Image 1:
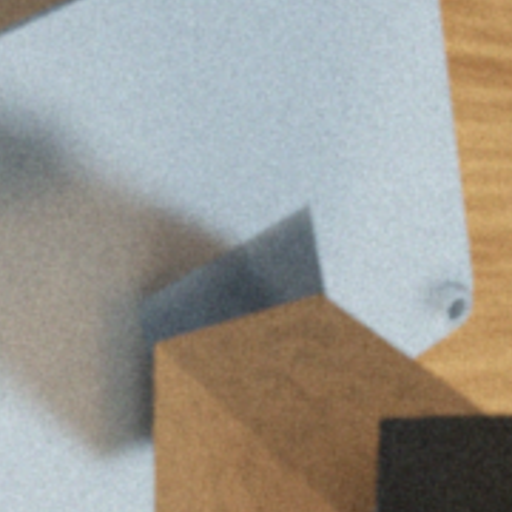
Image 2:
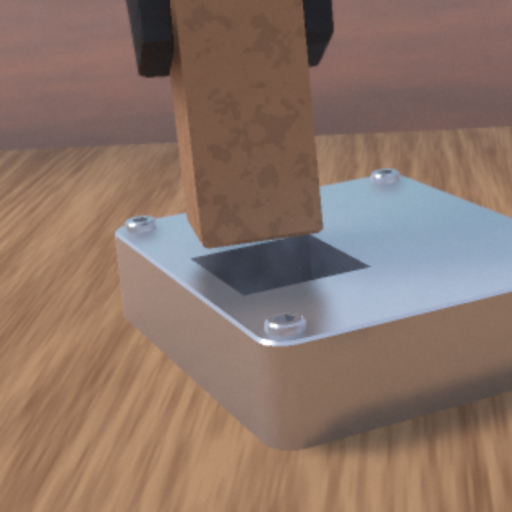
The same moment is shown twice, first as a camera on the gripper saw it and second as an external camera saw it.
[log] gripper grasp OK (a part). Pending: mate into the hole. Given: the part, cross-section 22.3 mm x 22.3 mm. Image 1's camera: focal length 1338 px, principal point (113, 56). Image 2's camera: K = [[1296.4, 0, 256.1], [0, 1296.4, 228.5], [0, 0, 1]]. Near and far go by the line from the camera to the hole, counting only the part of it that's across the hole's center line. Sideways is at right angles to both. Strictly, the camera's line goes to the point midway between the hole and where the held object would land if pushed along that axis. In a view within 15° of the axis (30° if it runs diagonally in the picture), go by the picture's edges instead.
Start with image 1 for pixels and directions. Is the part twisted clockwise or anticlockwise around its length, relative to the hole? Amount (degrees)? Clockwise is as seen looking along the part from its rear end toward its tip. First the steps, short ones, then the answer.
Across its tip, its midline runs from (157, 424) to (306, 374)
Matched to the hole, that would run from (159, 442) to (305, 357)
So it's rolled about 14° clockwise
So: 14° clockwise

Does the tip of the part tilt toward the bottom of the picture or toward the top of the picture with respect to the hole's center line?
Up

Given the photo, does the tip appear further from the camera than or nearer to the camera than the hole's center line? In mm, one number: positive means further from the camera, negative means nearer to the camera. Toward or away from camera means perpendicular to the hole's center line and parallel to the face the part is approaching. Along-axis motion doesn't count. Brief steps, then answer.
Image 1: tip at (234, 398), hole at (244, 339)
Image 2: tip at (253, 228), hole at (278, 262)
Let g be the gap along the axis, d the offset away from image 1's camera, and s the offset downward in image 1
s ≈ 6.3 mm
In image 1 it looks 2.8 mm out along the axis: 0.74 g + 0.67 d - 0.02 s = 2.8
In image 2 it looks 6.7 mm out along the axis: 0.95 g - 0.26 d + 0.18 s = 6.7
Solving: g = 5.4 mm, d = -1.6 mm
So: -1.6

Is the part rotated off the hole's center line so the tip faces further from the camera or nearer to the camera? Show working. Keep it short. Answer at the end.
If it were straight, the part would be seen about 49° from end-on
It's seen about 47° from end-on
Its rear end leans 49 - 47 = 2° nearer to the camera, so its tip points further from the camera
So: Further
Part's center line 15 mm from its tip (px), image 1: (313, 470)
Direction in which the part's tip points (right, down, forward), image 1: [-0.48, -0.29, 0.83]
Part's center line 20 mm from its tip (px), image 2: (242, 124)
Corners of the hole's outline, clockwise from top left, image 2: (189, 258), (308, 233), (371, 266), (243, 295)
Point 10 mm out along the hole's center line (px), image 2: (274, 211)
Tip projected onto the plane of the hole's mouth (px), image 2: (255, 255)
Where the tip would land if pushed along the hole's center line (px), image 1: (206, 377)

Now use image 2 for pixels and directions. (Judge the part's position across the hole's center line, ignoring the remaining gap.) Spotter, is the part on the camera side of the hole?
No

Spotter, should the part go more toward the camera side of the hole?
Yes
